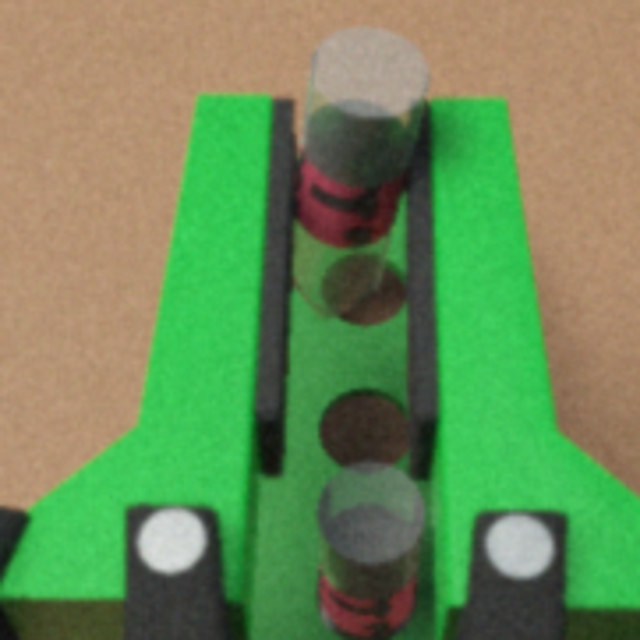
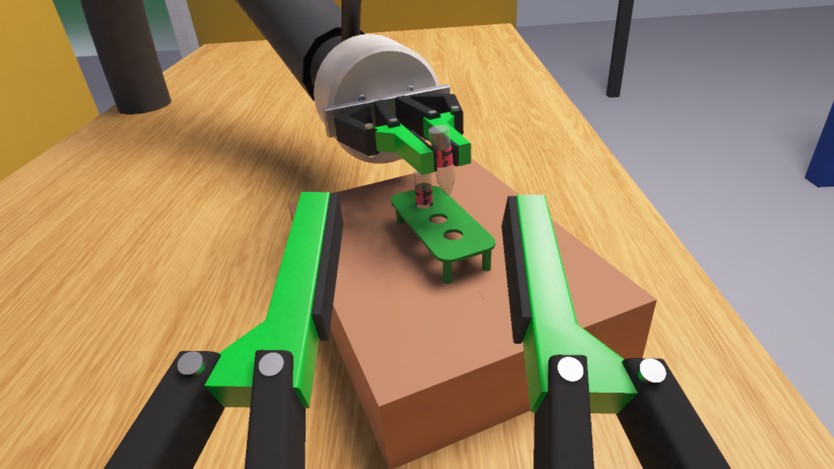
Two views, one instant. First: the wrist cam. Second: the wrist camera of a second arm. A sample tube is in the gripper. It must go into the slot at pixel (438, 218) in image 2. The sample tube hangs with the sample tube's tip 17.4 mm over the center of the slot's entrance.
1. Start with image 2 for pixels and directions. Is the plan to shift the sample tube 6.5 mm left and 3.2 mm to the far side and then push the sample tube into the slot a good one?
Not yet. Tilt the sample tube's rear end 6° right, pivoting on its tip. Then make that move, and guide it straight in.
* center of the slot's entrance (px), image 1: (365, 429)
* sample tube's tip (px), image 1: (326, 310)
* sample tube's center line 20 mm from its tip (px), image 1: (345, 203)
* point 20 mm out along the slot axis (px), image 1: (368, 342)
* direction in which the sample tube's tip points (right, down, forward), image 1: [-0.10, 0.59, 0.80]
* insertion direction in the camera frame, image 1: [0.00, 0.60, 0.80]
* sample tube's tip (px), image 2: (448, 194)
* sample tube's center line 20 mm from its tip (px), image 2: (443, 162)
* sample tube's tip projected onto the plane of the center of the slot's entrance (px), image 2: (449, 220)
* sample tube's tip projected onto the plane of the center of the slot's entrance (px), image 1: (326, 387)
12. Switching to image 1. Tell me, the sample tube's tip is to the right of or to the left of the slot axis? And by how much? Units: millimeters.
left, 4.6 mm
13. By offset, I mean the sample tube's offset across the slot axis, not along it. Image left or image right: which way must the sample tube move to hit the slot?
Image right
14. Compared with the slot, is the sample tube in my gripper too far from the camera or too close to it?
It's too far from the camera.
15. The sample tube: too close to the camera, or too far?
Too far
